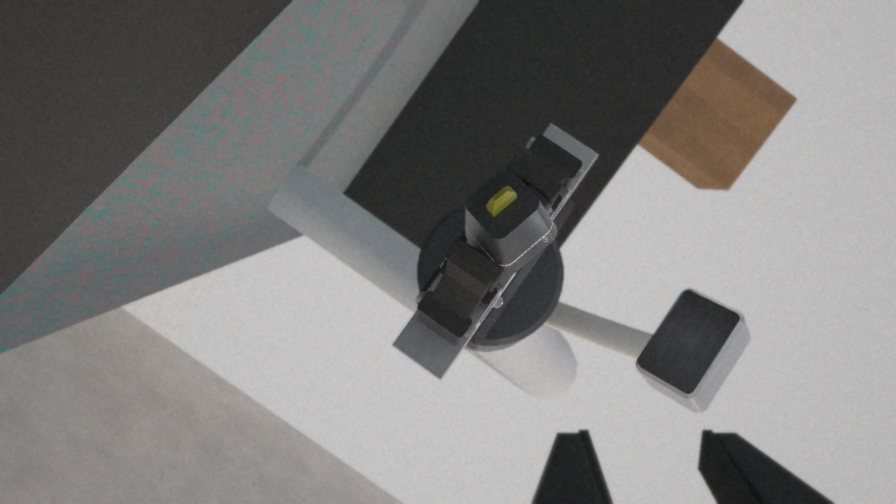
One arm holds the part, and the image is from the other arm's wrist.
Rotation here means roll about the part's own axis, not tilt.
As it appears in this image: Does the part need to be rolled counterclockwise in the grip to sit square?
Yes
